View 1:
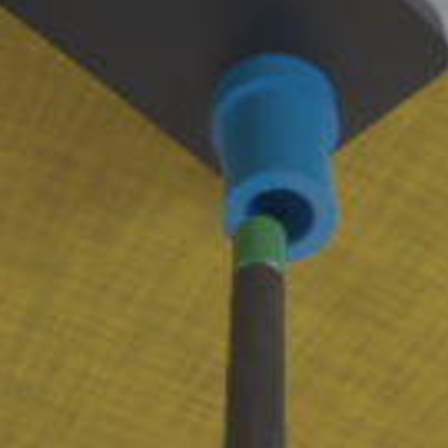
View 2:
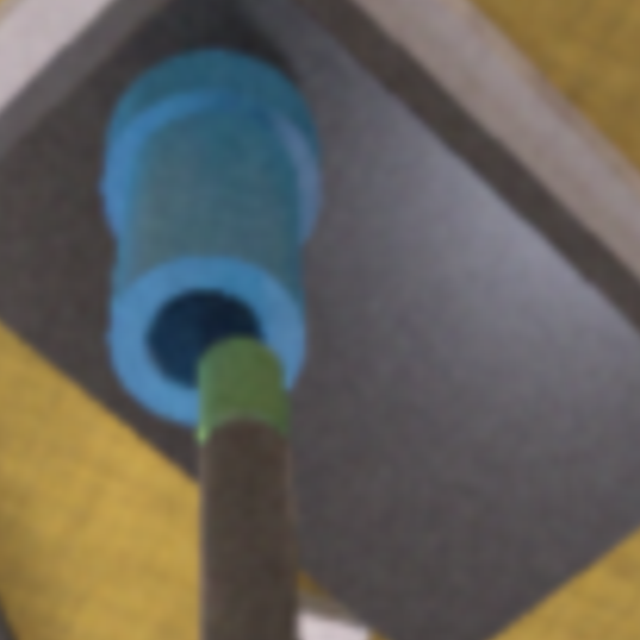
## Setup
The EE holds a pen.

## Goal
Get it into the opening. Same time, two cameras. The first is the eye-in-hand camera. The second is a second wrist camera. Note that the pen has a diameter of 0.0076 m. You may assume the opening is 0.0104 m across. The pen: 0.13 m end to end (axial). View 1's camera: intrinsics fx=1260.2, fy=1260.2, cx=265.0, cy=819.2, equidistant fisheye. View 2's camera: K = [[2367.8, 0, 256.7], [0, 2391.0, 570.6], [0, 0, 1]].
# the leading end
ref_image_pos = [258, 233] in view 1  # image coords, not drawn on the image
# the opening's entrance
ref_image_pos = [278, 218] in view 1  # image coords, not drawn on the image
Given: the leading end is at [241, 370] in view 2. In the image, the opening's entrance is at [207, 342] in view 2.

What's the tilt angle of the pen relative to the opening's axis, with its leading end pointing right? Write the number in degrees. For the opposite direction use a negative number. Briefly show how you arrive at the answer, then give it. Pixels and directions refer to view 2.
Leading end at [241, 370]
30 mm back along its center line: [249, 582]
If it were straight, that would be at [239, 581]
The difference has a component of 9.7 px right
At about 13.21 px/mm, that's 9.7 / 13.21 = 0.7 mm
Its back end leans asin(0.7 / 30) = 1° that way, so its leading end points left
Answer: -1

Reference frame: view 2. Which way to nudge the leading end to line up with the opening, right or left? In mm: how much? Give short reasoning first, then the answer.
Leading end at [241, 370], opening at [207, 342]
Gap along the axis ≈ 4.5 mm
Pushed straight in, it lands at [241, 343]
Its miss has a component of 34.6 px right
Scale that way ≈ 11.45 px/mm
Offset = 34.6 / 11.45 = 3.0 mm
Answer: Left, 3.0 mm

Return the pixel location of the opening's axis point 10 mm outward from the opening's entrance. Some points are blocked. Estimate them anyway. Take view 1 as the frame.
[280, 255]

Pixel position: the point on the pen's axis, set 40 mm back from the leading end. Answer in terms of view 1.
[255, 408]

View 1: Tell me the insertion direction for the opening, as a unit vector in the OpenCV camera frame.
[-0.02, -0.87, 0.50]

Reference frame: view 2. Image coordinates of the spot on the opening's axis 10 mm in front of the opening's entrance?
[205, 404]

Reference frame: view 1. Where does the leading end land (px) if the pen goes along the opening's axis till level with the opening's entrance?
[258, 217]
